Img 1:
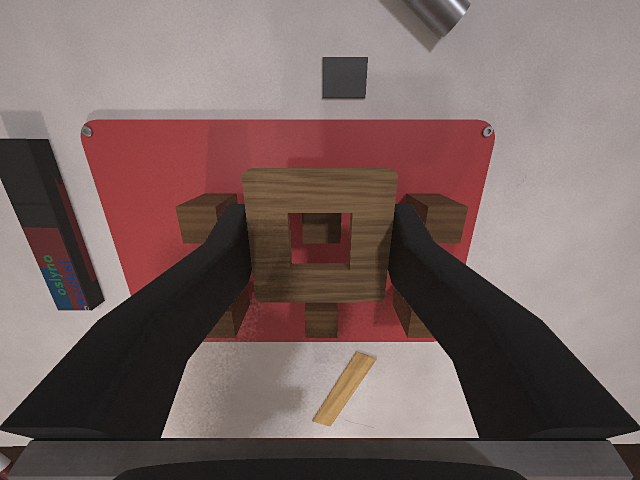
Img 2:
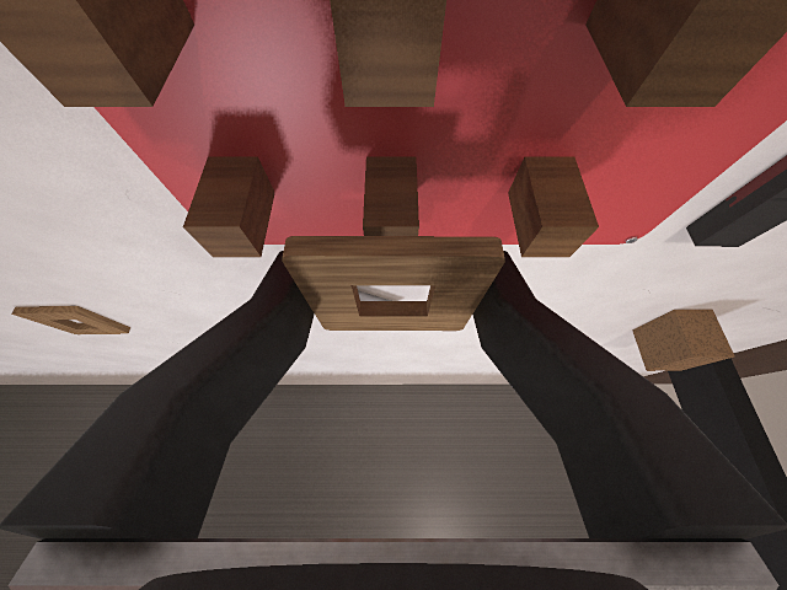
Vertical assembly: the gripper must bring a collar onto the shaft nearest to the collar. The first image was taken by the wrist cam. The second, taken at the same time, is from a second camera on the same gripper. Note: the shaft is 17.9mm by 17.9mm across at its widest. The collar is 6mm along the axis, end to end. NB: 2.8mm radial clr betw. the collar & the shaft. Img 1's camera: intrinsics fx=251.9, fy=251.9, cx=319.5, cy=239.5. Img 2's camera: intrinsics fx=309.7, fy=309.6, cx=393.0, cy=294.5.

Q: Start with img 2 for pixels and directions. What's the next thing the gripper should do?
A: It's lined up and straight, so guide it straight on.
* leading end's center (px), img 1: [319, 237]
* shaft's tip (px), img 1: [321, 225]
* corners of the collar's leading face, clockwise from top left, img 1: [245, 168], [394, 167], [380, 294], [258, 294]
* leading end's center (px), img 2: [393, 285]
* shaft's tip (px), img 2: [391, 243]
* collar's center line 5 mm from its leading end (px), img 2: [393, 300]
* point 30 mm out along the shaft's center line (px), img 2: [390, 326]
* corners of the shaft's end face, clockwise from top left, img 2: [362, 226], [419, 226], [415, 257], [366, 257]
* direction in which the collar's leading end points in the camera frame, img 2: [0.00, -0.90, 0.43]
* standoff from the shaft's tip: 16.1 mm
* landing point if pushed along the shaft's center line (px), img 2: [393, 243]
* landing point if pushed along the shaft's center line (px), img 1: [319, 224]
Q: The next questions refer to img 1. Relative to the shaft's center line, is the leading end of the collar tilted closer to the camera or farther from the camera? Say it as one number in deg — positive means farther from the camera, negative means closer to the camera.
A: 0
